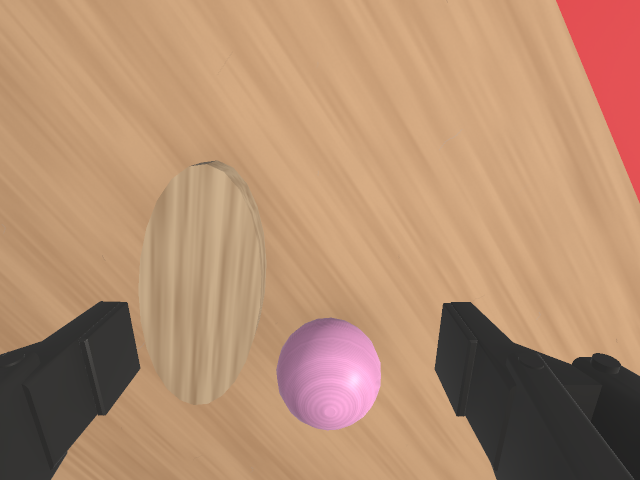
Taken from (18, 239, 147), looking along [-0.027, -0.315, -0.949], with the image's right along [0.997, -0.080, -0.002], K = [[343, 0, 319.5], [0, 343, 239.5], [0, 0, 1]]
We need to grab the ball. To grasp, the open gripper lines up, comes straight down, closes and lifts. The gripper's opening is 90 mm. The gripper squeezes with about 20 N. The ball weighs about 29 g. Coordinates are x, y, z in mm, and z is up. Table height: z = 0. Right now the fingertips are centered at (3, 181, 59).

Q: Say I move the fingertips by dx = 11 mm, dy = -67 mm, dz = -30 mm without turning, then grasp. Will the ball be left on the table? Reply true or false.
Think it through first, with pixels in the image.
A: Open fingertips: (231, 426) and (436, 426)
Their height above the table: 30 mm
Way in: clear.
The fingers overlap it by 12 mm from their tips.
They meet a corner or a slope.
That's too steep for friction to hold.
Answer: true

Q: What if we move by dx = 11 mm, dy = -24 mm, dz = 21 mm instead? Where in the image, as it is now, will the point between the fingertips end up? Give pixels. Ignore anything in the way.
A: (330, 462)

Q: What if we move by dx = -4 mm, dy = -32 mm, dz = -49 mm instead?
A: (295, 334)
